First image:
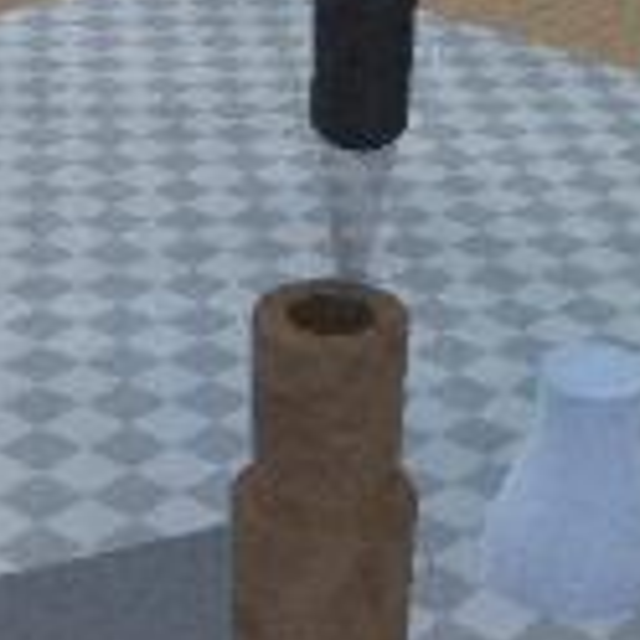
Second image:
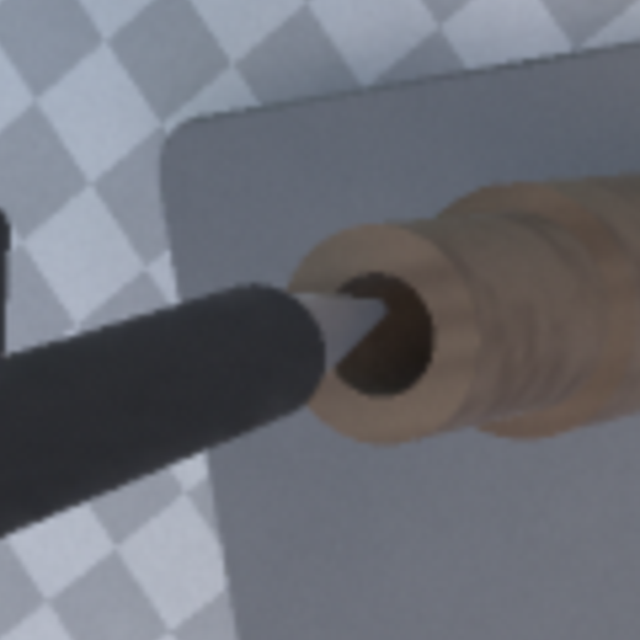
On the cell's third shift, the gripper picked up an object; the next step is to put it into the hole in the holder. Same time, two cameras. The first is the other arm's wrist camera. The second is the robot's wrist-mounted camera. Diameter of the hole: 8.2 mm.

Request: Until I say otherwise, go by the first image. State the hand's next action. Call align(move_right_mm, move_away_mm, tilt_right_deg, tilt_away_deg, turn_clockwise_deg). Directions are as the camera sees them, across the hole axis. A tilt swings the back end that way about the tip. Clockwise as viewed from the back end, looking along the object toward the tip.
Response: align(-1.6, -0.5, 0, 11, 0)
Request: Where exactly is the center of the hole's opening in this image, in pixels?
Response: [330, 314]
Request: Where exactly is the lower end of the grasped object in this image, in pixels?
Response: [348, 310]
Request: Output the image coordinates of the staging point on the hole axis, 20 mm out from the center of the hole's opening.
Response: [339, 90]
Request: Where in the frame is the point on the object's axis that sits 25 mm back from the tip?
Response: [362, 48]
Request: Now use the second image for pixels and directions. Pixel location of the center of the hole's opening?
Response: [378, 335]
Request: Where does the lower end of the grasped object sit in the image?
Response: [375, 310]
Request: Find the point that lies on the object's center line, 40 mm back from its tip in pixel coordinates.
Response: [90, 413]
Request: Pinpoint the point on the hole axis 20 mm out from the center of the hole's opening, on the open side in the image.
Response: [196, 365]
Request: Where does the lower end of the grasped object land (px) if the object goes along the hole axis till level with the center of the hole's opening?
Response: [377, 309]
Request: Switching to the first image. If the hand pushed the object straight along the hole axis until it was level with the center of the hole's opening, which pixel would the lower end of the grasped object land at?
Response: [348, 313]
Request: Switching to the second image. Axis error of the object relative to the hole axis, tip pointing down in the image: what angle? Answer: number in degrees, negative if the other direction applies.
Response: -4
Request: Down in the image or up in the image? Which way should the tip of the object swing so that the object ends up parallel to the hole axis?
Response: down
